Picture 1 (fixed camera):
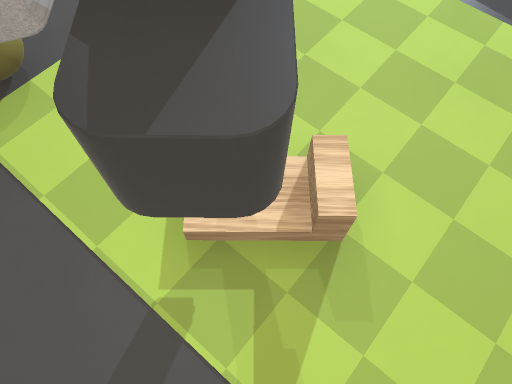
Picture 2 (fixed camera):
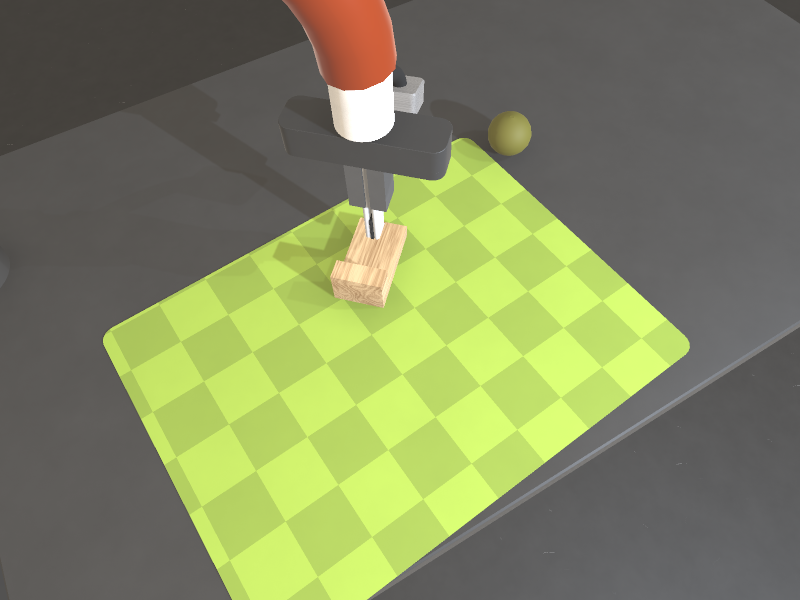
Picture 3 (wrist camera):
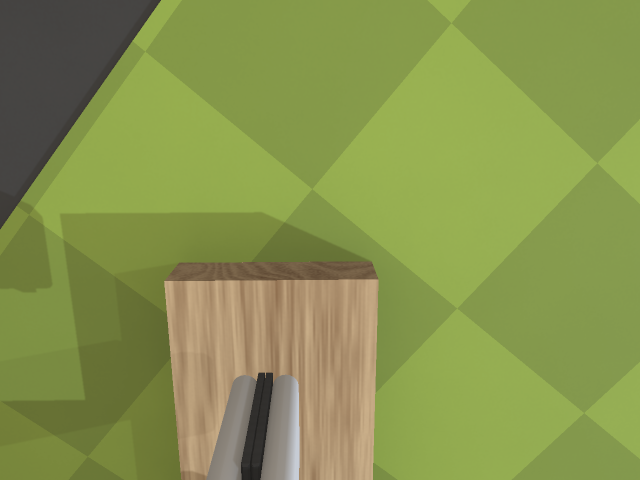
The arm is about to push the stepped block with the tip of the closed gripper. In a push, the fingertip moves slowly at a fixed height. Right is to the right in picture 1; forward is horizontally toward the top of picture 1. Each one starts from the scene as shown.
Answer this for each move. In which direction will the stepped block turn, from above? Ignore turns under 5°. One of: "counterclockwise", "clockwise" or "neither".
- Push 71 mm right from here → neither
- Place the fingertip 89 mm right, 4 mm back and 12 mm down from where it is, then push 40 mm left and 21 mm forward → counterclockwise
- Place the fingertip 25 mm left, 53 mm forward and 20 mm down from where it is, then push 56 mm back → counterclockwise
